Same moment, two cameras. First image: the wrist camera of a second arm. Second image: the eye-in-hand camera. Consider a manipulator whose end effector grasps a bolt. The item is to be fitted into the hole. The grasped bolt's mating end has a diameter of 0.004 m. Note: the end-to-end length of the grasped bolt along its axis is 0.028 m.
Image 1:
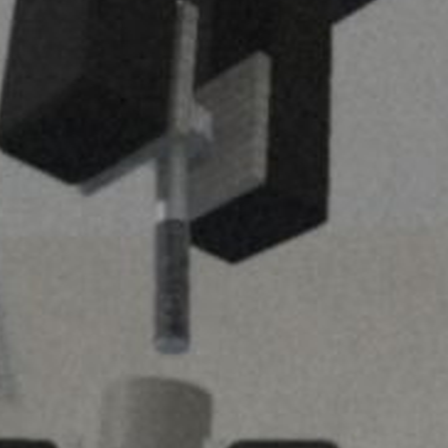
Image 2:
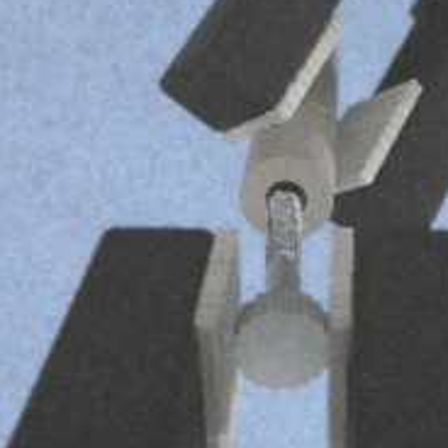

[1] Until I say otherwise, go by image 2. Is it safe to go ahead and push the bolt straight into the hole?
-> No. Swing the bolt's rear end 3 degrees left and 2 degrees toward the camera, pivoting on its tip. Shift the bolt 2 mm away from the camera. Then guide it straight in.
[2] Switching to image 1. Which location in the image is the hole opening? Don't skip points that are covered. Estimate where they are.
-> (157, 397)
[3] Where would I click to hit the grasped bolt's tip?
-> (172, 348)
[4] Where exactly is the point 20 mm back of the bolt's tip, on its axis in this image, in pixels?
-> (171, 183)
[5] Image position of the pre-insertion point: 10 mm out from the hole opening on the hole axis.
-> (164, 310)
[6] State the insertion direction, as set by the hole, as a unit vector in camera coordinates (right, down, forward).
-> [-0.04, 0.93, -0.35]
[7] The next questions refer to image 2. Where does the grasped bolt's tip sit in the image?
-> (284, 204)
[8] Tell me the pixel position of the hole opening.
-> (286, 199)
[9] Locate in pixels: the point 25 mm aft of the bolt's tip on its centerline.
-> (282, 332)
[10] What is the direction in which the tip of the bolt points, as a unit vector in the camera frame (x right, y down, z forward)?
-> [-0.09, -0.48, 0.87]
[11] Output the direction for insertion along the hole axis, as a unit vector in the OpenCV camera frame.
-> [-0.04, -0.44, 0.90]
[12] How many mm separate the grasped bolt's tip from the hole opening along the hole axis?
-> 5 mm
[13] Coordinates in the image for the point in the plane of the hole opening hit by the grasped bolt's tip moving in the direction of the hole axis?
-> (286, 185)
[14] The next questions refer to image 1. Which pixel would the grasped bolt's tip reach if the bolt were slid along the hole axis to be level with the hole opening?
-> (168, 392)
